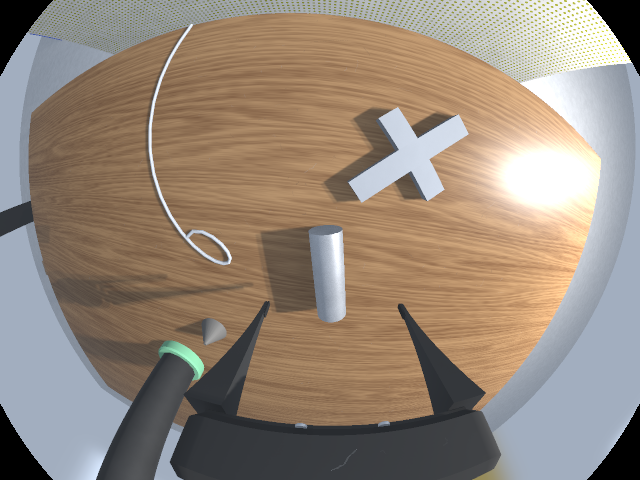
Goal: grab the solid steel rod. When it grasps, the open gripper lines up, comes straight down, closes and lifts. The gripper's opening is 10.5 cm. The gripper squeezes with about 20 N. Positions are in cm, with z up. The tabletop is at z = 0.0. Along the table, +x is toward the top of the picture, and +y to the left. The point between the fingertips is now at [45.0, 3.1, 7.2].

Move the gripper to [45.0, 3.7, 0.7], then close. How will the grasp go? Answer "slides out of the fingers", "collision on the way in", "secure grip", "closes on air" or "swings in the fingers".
secure grip
